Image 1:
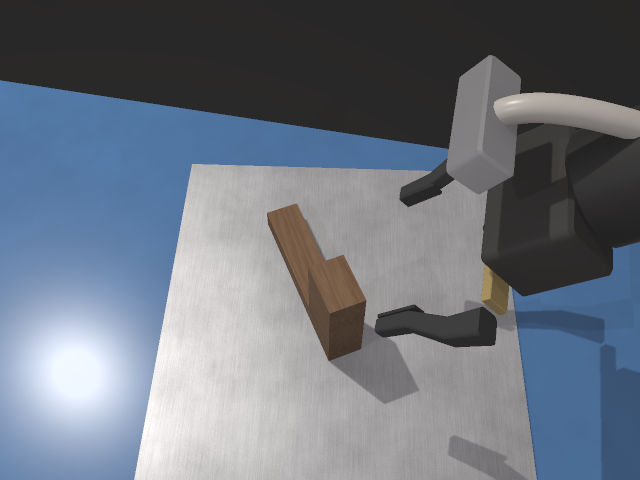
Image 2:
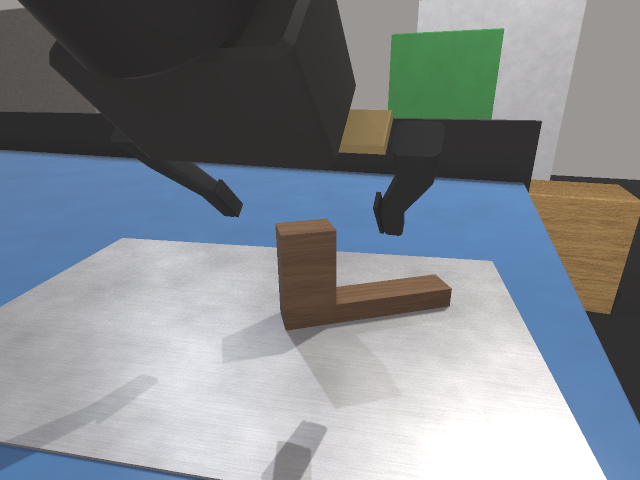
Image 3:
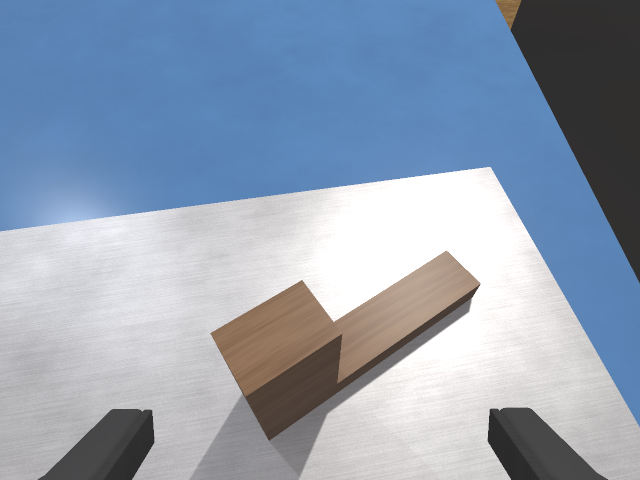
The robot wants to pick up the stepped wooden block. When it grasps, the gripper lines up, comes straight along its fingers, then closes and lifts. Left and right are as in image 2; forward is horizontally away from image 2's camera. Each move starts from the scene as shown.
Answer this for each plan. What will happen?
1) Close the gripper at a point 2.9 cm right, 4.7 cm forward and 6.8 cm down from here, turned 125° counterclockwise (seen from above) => The fingers miss it, and close on air.
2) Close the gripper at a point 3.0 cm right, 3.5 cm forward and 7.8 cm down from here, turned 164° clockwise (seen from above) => A finger hits the stepped wooden block on the way in.
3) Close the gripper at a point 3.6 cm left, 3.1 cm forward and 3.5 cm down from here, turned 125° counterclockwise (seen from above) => It's held firmly, and lifts cleanly.
